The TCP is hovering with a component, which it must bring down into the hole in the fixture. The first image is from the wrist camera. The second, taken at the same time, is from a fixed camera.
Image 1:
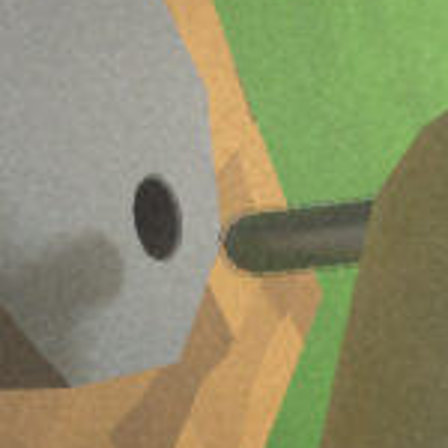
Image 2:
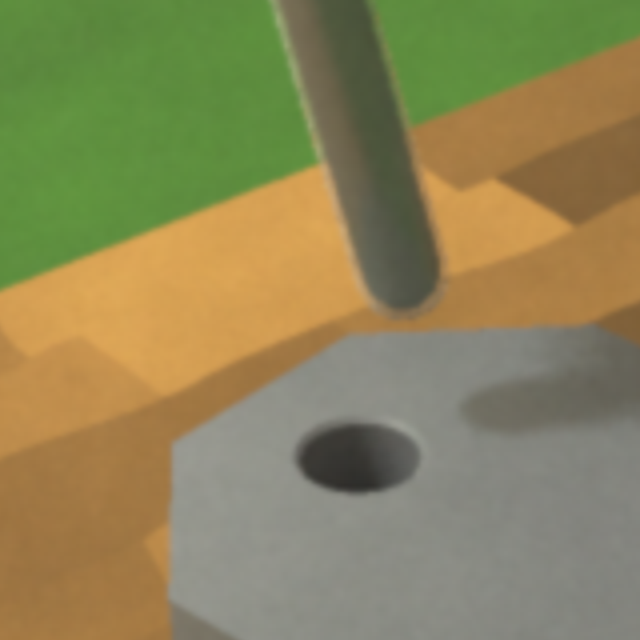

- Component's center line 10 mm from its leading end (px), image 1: (298, 238)
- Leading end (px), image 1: (219, 247)
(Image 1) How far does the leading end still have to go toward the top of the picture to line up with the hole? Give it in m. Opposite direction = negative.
0.0047
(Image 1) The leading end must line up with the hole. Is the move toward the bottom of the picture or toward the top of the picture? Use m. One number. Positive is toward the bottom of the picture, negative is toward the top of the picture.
-0.0047
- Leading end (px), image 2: (413, 310)
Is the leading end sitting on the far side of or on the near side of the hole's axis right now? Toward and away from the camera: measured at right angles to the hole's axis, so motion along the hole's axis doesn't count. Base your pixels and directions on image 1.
Near side
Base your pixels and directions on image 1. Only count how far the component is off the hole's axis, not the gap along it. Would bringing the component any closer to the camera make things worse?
Yes
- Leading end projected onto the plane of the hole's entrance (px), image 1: (140, 257)
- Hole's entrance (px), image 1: (159, 218)
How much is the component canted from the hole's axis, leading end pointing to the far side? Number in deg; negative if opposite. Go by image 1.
-12
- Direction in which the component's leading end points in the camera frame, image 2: [0.21, 0.73, 0.66]
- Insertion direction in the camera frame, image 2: [0.00, 0.74, 0.68]
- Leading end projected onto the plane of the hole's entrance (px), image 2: (418, 418)
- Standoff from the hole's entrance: 0.0119 m
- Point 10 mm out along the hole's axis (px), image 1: (222, 208)
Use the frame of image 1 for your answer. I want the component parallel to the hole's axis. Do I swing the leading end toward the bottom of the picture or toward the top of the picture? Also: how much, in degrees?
2° down
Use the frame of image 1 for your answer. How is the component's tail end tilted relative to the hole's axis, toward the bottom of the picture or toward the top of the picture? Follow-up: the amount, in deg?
2° down
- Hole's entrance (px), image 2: (360, 453)
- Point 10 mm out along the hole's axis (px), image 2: (355, 362)
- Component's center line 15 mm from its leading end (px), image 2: (372, 169)
